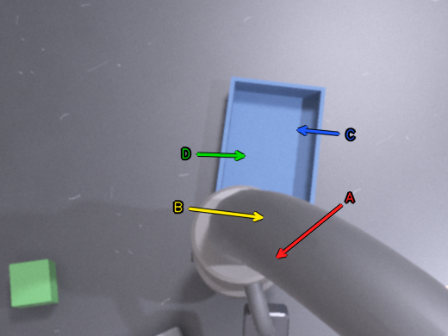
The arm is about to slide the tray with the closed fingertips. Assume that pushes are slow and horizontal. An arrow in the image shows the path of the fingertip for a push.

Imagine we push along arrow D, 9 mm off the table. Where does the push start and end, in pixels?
From (198, 154) to (243, 155)

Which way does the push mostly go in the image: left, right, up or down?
right

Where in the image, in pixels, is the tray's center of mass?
(269, 158)

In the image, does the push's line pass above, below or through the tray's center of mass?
Through it

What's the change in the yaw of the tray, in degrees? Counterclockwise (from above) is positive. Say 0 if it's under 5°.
0
